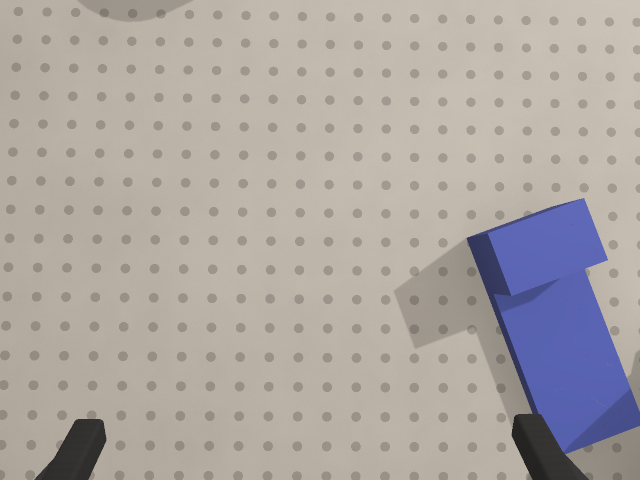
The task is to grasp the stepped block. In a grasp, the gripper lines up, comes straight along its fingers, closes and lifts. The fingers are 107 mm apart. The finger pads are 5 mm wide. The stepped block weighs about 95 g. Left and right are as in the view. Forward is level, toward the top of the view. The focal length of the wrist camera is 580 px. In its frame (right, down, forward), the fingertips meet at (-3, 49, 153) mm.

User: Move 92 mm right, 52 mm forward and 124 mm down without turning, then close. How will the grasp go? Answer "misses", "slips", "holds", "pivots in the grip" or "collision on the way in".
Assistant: holds

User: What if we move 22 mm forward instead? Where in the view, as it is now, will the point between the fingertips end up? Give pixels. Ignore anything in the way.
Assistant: (310, 343)

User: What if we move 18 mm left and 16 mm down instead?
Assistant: (249, 413)

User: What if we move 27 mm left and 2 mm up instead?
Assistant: (204, 429)
